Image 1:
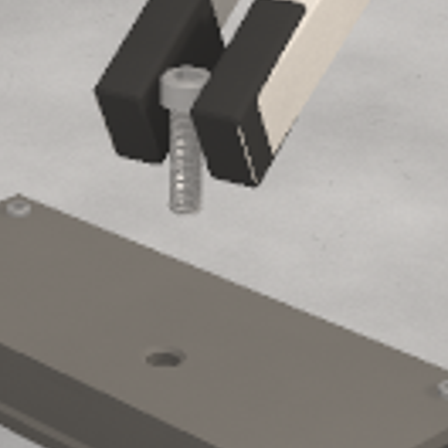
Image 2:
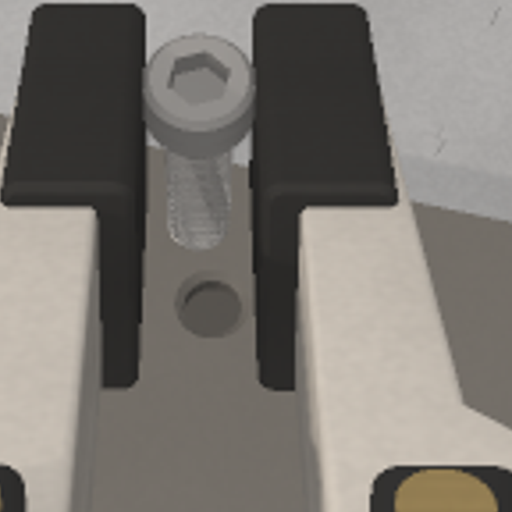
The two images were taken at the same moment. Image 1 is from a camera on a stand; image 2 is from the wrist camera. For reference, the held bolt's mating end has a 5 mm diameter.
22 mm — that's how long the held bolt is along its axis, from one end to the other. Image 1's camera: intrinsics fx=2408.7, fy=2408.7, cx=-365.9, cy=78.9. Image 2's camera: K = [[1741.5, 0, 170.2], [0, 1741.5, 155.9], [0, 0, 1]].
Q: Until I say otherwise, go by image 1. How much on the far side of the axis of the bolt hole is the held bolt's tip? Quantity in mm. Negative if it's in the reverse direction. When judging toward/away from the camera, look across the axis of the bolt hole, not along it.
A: 2.8
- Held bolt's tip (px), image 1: [185, 209]
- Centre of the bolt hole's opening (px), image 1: [163, 356]
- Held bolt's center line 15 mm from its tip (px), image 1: [187, 118]
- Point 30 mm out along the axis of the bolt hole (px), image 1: [166, 179]
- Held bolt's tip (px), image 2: [198, 223]
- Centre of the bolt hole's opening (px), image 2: [212, 303]
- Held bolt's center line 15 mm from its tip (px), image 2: [198, 128]
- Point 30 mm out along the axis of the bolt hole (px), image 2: [215, 142]
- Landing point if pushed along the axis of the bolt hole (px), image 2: [198, 341]
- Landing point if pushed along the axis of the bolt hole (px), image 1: [182, 348]
